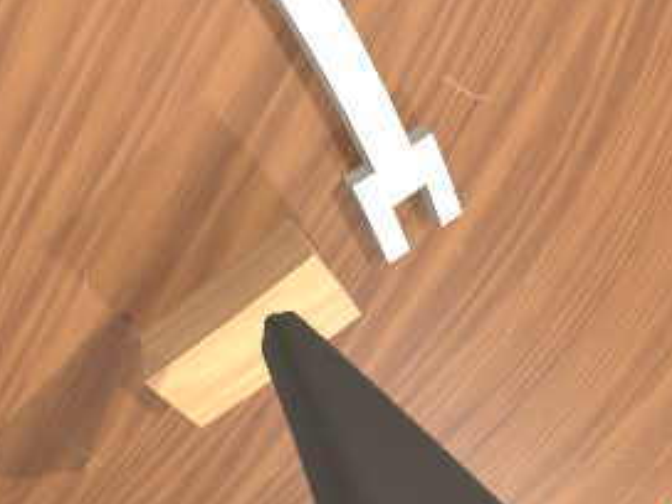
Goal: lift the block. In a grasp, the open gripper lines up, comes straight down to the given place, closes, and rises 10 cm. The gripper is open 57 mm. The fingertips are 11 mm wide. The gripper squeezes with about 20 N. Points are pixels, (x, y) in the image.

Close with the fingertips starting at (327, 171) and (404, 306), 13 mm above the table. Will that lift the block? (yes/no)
no
